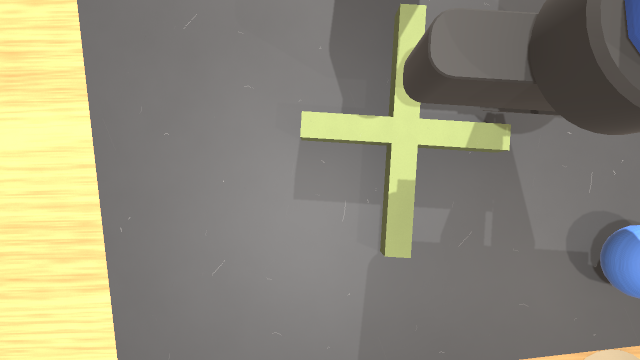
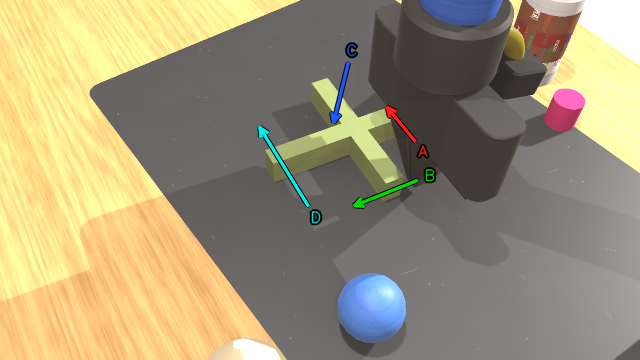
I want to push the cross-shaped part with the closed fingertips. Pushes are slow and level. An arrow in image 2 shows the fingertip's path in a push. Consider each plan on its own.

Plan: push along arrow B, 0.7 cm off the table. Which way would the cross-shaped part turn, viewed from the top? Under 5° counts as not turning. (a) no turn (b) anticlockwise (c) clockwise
c

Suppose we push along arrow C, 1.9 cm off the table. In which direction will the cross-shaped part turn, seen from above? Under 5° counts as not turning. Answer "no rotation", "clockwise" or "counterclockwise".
counterclockwise

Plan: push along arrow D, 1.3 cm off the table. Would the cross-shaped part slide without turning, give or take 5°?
No.
